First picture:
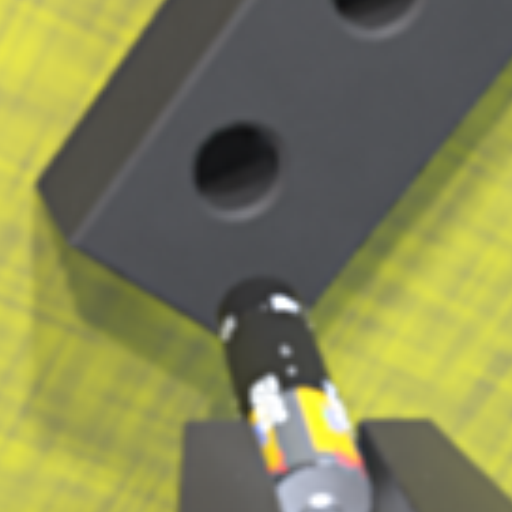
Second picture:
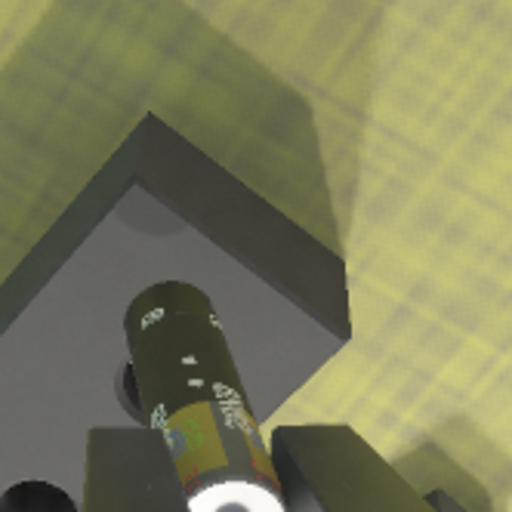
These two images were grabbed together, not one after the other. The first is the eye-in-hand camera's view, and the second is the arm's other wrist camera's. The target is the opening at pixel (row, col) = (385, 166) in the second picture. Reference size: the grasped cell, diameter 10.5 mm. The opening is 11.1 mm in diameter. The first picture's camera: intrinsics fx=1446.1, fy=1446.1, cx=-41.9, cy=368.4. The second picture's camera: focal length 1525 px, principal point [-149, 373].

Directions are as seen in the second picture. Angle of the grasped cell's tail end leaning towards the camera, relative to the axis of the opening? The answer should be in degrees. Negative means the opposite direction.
1
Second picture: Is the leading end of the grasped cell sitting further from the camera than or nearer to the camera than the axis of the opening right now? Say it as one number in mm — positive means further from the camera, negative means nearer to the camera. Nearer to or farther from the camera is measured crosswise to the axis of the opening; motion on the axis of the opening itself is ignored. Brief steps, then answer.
The second picture: tip at [169, 321], opening at [166, 385]
The first picture: tip at [259, 314], opening at [238, 171]
Let g be the gap along the axis, d the offset away from the second picture's camera, and s the offset to the right in the second picture
s ≈ -0.8 mm
In the second picture it looks -7.4 mm out along the axis: 0.46 g + 0.89 d = -7.4
In the first picture it looks 14.4 mm out along the axis: 0.44 g - 0.62 d - 0.66 s = 14.4
Solving: g = 11.5 mm, d = -14.2 mm
=> -14.2
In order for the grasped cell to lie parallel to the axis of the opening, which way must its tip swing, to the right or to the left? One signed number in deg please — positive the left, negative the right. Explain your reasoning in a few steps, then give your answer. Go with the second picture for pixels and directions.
Tip at [169, 321]
30 mm back along its center line: [208, 450]
If it were straight, that would be at [150, 449]
The difference has a component of 57.9 px to the right
At about 10.4 px/mm, that's 57.9 / 10.4 = 5.6 mm
Its tail end leans asin(5.6 / 30) = 11° that way, so its tip points to the left
=> -11
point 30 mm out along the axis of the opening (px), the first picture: [324, 260]
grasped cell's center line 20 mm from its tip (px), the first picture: [283, 391]
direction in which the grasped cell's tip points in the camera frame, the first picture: [0.06, -0.45, 0.89]
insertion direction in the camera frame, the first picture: [-0.13, -0.44, 0.89]
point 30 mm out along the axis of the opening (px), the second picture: [148, 511]
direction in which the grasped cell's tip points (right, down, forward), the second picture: [0.06, -0.45, 0.89]
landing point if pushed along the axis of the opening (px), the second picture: [175, 281]
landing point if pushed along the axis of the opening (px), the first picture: [231, 278]
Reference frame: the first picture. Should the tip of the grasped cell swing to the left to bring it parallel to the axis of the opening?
yes
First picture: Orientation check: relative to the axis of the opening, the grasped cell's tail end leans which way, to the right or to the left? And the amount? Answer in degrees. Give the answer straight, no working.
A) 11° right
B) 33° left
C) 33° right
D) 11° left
D
